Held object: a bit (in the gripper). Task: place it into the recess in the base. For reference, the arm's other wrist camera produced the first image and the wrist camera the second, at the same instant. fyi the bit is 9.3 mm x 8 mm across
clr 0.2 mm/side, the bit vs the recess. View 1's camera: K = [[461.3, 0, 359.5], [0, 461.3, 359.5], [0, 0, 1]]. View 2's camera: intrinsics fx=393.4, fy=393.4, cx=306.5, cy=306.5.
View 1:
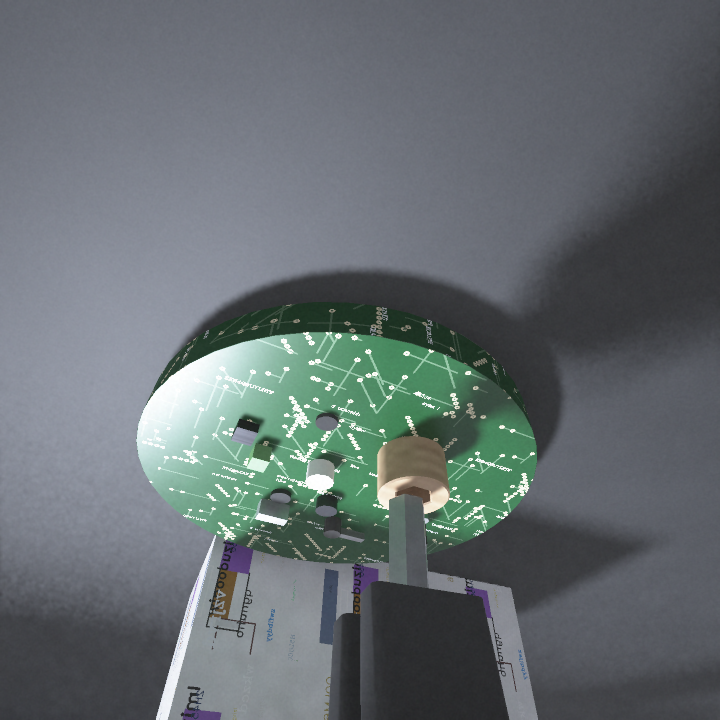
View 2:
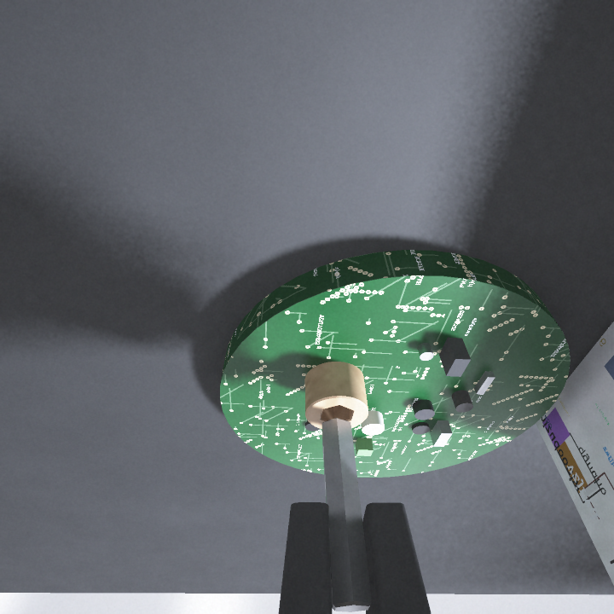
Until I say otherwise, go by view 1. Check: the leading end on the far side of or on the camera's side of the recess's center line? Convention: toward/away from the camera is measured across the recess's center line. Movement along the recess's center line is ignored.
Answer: Camera's side
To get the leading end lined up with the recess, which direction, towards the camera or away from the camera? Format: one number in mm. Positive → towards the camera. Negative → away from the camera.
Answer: -1.3
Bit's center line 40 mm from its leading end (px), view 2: [351, 598]
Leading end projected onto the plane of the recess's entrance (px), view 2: [335, 419]
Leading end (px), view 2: [335, 425]
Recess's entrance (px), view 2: [336, 415]
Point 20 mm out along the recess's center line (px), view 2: [342, 487]
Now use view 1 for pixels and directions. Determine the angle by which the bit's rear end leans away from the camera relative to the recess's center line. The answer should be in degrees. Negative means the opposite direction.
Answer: 0
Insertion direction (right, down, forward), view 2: [-0.01, -0.68, 0.73]
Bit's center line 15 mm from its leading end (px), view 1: [408, 563]
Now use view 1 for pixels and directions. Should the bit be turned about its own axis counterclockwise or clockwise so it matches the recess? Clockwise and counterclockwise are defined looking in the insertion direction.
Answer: Clockwise
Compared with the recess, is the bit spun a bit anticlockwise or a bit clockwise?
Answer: anticlockwise
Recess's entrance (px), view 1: [413, 497]
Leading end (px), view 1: [406, 501]
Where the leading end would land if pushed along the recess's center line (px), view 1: [406, 495]
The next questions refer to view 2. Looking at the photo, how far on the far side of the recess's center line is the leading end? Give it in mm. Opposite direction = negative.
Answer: 2.2
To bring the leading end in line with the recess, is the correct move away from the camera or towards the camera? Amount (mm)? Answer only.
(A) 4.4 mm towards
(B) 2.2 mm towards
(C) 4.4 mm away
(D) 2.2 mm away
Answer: B
